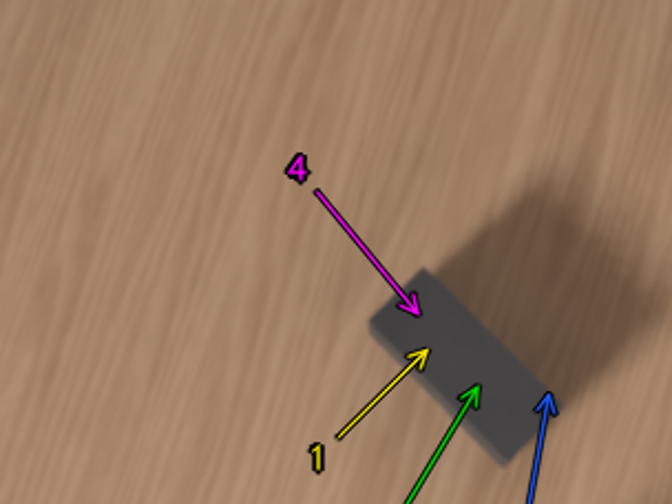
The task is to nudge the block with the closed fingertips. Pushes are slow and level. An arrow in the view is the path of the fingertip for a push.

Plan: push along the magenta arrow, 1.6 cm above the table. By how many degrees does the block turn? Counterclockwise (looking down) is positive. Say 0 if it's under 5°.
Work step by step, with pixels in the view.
The push goes from [317, 191] to [417, 313].
In the view, it goes mostly down.
The center of mass is at [463, 368].
The push's line passes through the center of mass.
Pushing down, through the center of mass, slides it with almost no turn.
Answer: 0
